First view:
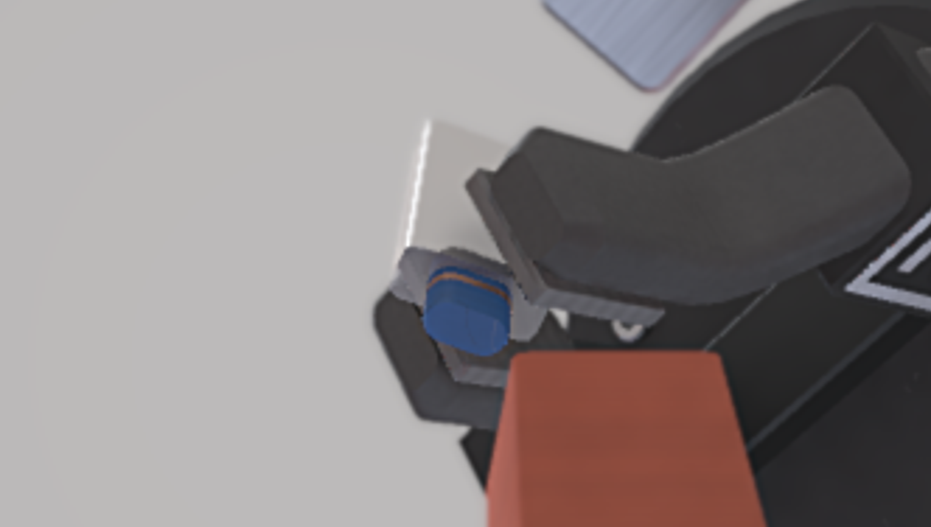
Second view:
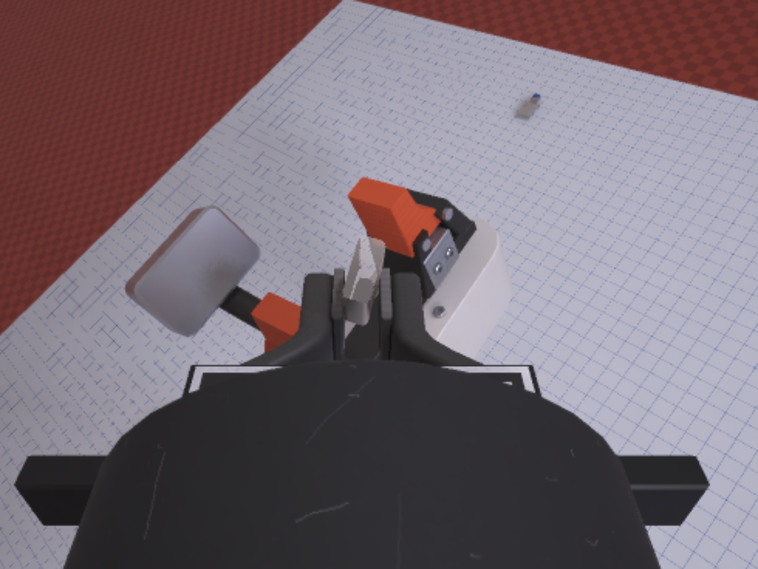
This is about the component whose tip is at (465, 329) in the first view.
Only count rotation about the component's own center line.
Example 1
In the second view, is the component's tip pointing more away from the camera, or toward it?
away
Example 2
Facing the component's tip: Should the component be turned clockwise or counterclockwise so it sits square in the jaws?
clockwise
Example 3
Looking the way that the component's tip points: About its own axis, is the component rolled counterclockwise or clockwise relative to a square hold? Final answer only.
clockwise
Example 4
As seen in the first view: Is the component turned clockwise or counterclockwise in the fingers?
counterclockwise
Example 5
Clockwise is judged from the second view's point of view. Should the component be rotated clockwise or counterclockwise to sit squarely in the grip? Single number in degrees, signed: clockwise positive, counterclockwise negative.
-16.0
